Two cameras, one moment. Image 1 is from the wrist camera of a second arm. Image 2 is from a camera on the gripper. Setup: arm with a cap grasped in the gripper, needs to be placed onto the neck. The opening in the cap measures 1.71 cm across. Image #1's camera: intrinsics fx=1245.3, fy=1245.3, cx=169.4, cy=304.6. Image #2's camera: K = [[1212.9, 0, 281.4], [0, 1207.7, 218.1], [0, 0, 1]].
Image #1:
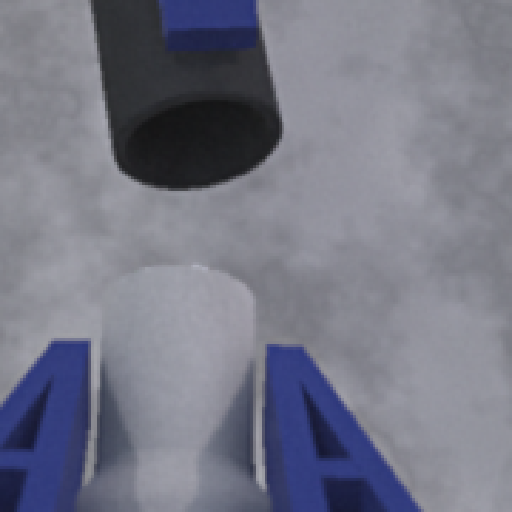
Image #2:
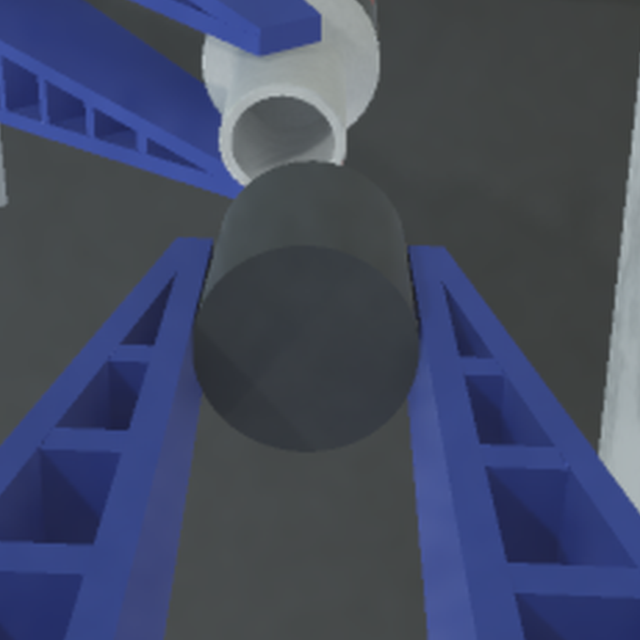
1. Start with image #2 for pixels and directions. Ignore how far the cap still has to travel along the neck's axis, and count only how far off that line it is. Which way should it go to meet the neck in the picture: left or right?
Left
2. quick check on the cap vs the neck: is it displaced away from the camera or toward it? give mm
away from the camera, 1.6 mm
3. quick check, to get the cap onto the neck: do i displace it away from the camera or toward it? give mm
toward the camera, 1.6 mm
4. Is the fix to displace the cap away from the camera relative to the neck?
No
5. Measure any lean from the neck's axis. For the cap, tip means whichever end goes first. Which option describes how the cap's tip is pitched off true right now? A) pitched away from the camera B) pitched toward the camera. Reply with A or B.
A
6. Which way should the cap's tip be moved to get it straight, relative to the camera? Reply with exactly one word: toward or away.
toward
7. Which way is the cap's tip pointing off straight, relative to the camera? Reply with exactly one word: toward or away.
away
